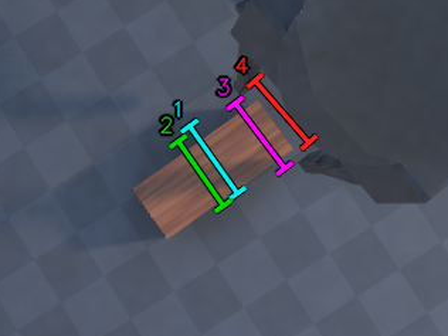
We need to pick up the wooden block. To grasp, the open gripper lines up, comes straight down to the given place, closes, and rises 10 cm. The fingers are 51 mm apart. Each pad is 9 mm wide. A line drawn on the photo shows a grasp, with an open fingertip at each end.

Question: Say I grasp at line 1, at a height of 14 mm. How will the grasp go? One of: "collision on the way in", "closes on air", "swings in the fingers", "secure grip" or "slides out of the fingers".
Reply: secure grip
